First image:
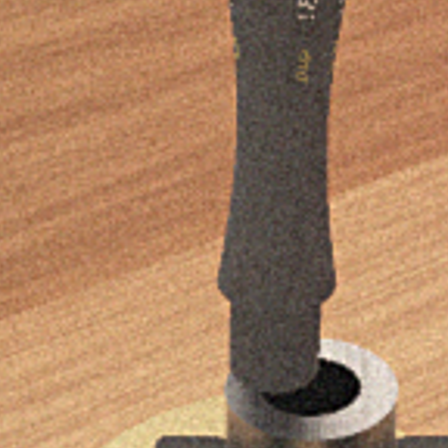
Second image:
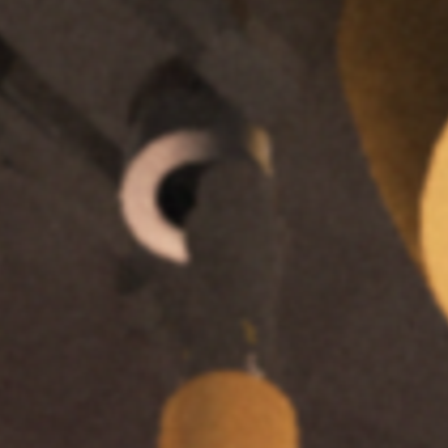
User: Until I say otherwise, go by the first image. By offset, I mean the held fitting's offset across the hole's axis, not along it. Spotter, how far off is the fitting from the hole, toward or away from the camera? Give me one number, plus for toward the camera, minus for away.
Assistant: -3 mm
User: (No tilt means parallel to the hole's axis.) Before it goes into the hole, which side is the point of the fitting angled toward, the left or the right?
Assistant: It's angled toward the left.
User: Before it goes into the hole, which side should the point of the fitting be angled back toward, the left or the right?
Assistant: It should be angled back toward the right.
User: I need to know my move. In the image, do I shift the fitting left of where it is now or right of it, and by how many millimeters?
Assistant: Right of it, 4 mm
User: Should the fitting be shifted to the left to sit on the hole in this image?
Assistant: No
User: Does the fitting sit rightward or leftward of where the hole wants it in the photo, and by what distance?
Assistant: Leftward, 4 mm
